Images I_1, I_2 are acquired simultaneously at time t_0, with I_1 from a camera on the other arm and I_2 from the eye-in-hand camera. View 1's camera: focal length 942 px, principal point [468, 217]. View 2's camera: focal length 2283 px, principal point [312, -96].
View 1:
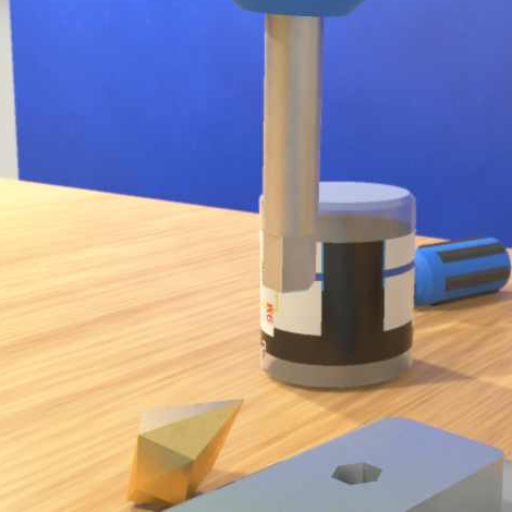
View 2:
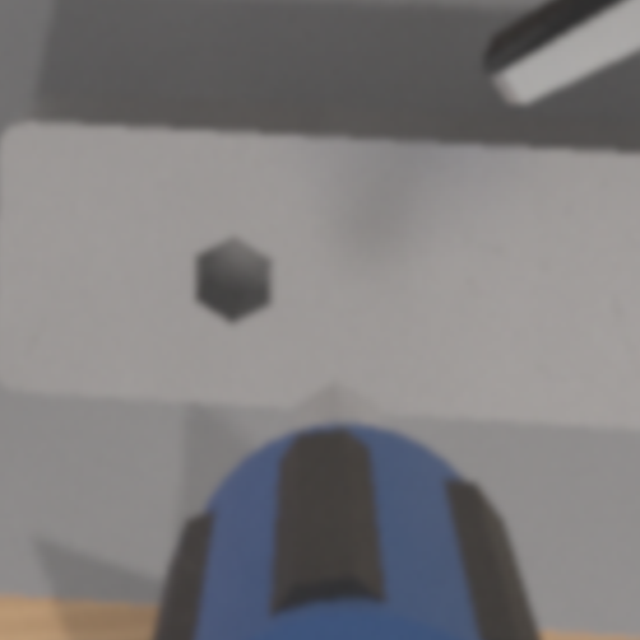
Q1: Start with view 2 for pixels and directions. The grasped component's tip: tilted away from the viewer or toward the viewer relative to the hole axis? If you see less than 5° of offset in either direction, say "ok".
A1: Away

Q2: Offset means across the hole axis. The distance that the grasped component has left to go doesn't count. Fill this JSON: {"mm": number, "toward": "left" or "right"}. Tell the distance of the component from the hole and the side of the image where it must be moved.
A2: {"mm": 14, "toward": "left"}

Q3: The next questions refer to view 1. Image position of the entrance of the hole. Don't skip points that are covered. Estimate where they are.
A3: [357, 473]

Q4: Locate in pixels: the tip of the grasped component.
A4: [289, 285]

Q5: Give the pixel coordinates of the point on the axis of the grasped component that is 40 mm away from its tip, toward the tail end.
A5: [294, 44]

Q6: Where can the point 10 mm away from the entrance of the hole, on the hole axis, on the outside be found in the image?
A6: [357, 421]

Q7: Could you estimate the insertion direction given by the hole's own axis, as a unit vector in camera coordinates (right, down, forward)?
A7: [-0.03, 0.98, 0.17]

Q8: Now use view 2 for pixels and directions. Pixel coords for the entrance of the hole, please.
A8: [233, 280]

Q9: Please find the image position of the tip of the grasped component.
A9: [336, 427]

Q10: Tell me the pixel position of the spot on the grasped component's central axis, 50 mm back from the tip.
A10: [344, 589]

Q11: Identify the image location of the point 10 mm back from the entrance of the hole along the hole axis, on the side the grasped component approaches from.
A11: [223, 305]

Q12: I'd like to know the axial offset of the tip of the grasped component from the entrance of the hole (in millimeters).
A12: 37 mm

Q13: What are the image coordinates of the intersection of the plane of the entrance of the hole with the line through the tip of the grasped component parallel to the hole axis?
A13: [356, 315]

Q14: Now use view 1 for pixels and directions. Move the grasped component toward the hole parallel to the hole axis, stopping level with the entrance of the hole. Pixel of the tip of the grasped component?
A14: [289, 494]
